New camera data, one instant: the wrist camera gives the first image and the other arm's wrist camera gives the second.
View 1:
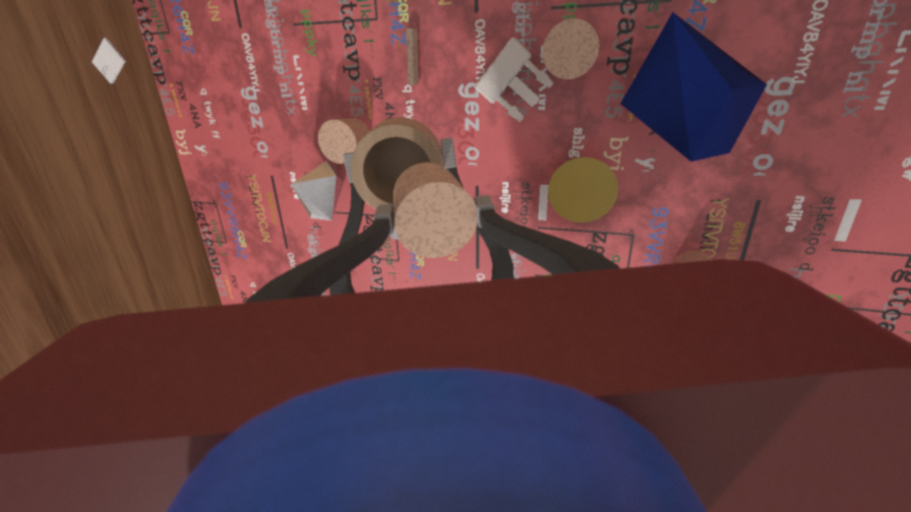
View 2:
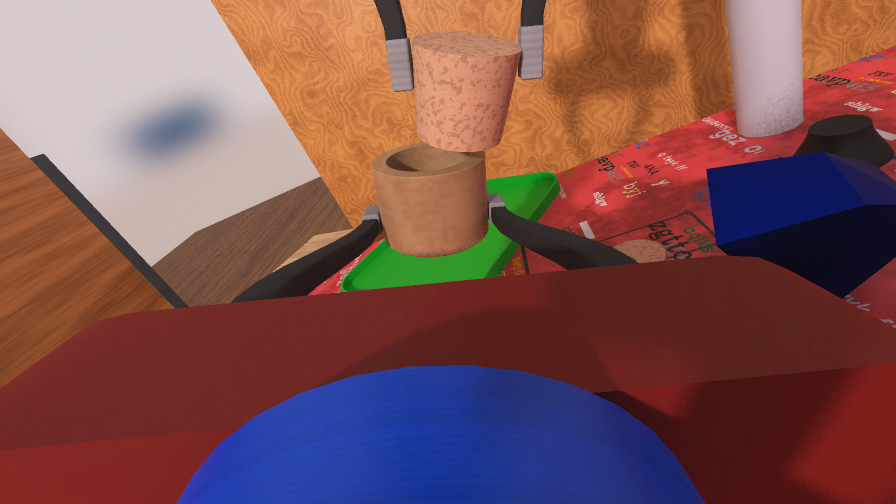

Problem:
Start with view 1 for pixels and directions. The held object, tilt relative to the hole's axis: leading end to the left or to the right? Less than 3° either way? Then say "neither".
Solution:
Left
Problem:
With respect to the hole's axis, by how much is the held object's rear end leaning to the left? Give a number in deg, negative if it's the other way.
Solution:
-9.5
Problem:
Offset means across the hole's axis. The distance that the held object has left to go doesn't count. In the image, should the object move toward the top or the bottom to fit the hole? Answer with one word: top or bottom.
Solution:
top
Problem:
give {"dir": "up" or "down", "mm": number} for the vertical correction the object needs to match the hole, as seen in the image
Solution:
{"dir": "up", "mm": 8.0}
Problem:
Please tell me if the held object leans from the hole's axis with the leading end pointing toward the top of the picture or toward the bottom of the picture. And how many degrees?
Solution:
Up, 7.2°
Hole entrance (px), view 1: (397, 172)
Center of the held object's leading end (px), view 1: (426, 194)
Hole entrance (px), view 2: (428, 156)
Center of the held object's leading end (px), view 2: (459, 133)
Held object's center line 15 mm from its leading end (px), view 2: (462, 89)
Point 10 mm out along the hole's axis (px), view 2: (424, 130)
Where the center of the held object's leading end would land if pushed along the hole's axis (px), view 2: (461, 161)
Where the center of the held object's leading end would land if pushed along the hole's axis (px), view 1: (426, 188)
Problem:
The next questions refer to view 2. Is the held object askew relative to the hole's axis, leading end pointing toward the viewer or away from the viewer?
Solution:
Away
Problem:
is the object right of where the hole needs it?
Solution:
yes
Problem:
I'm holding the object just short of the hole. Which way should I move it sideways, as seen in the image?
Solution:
Left.
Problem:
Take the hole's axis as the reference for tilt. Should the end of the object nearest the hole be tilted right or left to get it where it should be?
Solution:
right
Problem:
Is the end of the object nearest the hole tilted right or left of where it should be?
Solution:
left
